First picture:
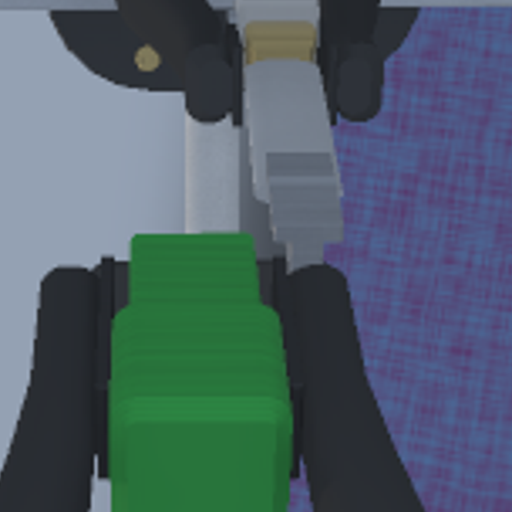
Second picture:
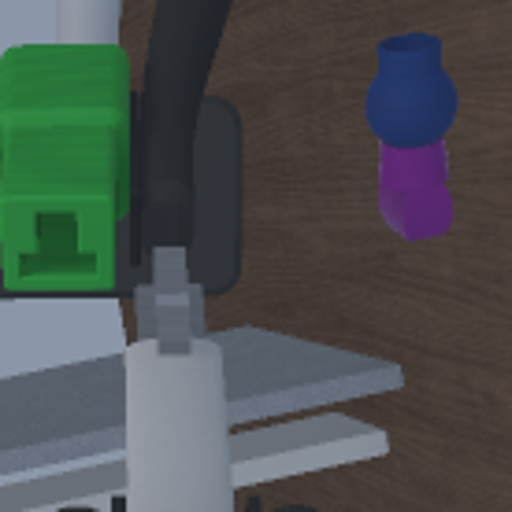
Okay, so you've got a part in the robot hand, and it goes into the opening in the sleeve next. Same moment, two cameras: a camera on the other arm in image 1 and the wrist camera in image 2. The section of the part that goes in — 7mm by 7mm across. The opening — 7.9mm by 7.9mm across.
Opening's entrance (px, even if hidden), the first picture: (191, 284)
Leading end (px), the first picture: (307, 256)
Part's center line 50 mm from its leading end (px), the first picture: (279, 57)
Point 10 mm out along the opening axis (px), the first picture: (189, 235)
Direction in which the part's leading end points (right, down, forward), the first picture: [-0.03, 0.51, -0.86]
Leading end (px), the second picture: (169, 272)
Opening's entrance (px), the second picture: (57, 246)
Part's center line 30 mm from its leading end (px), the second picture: (178, 458)
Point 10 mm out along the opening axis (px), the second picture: (54, 301)
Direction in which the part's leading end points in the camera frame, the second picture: [0.02, -0.67, 0.74]
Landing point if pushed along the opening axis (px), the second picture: (168, 254)
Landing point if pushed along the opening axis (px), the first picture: (310, 273)

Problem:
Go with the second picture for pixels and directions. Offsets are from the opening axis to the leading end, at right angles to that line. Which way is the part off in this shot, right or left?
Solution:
It's off to the right.

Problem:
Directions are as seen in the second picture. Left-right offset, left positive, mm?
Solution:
-12 mm
